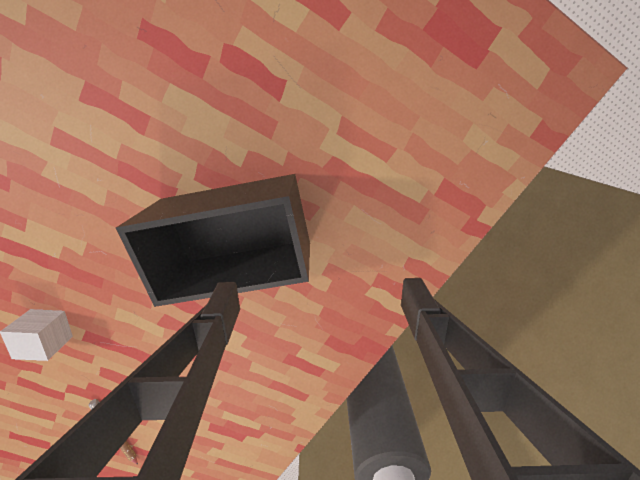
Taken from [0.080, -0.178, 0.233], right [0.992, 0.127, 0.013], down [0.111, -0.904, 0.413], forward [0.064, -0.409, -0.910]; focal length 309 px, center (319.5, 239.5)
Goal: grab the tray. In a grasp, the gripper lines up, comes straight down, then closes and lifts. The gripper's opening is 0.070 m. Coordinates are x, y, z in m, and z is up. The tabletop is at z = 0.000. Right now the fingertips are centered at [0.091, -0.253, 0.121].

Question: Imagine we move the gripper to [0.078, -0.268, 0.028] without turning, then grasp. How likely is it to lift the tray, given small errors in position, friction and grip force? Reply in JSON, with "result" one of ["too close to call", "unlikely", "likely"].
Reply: {"result": "likely"}

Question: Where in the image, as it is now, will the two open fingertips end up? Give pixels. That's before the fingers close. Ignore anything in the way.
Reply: [249, 236] and [346, 233]

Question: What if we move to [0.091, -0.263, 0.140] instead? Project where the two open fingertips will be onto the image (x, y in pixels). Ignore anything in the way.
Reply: [227, 346] and [407, 341]

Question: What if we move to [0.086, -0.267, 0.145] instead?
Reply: [208, 362] and [394, 357]

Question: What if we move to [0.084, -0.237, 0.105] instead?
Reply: [231, 244] and [385, 240]

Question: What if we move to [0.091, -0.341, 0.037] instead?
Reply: [260, 326] and [348, 323]

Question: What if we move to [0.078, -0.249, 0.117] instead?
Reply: [210, 279] and [371, 275]

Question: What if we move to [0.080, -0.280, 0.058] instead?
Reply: [242, 272] and [350, 269]

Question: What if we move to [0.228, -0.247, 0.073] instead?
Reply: [490, 263] and [608, 260]
